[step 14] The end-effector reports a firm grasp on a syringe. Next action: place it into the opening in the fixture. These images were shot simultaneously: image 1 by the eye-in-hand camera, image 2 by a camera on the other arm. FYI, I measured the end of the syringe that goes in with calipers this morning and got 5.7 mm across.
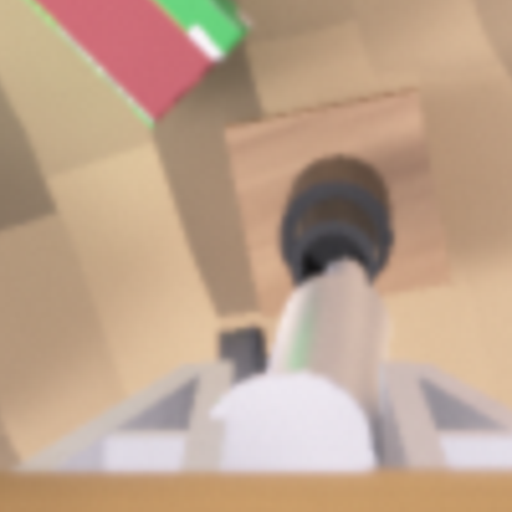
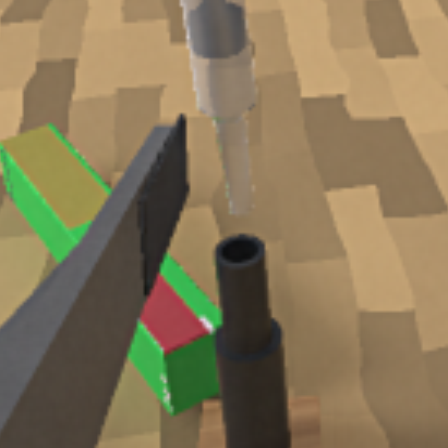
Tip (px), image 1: (345, 280)
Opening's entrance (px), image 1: (333, 265)
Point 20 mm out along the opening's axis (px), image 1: (330, 294)
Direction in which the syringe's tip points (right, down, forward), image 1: [0.03, -0.22, 0.97]
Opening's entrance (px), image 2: (239, 250)
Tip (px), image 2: (242, 208)
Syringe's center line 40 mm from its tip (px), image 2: (216, 23)
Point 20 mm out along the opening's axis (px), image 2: (231, 165)
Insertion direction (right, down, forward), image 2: [0.02, 0.89, 0.46]
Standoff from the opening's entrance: 10 mm
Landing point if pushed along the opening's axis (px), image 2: (246, 251)
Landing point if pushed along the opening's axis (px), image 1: (345, 266)

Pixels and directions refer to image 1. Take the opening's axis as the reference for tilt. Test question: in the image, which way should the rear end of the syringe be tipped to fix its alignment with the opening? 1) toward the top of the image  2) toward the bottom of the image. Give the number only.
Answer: 1

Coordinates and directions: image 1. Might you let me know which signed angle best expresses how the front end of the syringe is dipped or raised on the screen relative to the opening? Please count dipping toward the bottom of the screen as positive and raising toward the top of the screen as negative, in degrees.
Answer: -2°

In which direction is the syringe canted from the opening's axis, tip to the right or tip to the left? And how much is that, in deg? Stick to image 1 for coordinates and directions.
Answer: Right, 1 degree

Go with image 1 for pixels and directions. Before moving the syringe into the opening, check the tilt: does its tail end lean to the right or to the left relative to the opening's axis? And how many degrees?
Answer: Left, 1 degree

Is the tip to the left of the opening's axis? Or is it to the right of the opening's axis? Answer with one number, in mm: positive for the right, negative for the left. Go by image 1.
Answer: 1

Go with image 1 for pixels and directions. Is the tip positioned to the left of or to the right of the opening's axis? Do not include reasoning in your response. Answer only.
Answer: Right
